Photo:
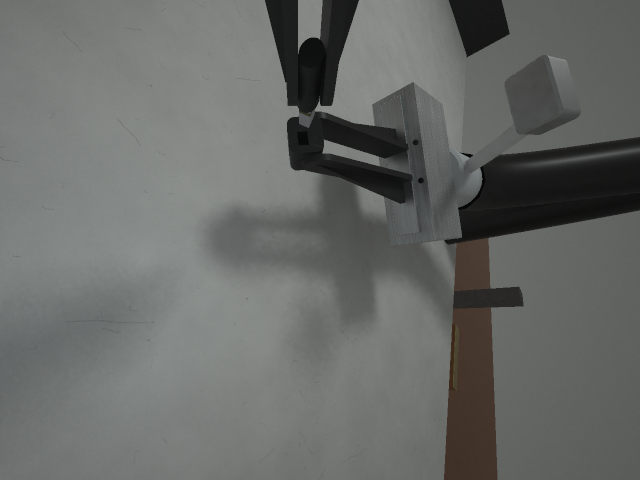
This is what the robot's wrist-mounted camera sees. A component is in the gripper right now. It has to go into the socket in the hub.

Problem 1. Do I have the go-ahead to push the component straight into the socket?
No. Twist the component 28.6° counterclockwise, as seen from its tail end. Move the component 1.3 mm left and 2.9 mm away from the camera. Then slide it straight in.
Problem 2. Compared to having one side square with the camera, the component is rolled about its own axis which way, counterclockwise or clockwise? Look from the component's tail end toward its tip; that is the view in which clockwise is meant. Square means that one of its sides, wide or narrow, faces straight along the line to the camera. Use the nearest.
Clockwise
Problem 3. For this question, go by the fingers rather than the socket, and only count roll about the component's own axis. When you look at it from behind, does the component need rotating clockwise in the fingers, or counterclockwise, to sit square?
counterclockwise
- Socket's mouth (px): (302, 138)
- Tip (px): (306, 119)
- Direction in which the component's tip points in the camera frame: [-0.08, 0.07, 0.99]
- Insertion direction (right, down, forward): [-0.08, 0.07, 0.99]
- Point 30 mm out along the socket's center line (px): (304, 112)
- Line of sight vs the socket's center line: 23.7°
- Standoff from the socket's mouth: 28.5 mm
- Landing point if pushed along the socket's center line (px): (304, 143)
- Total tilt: 0.0°
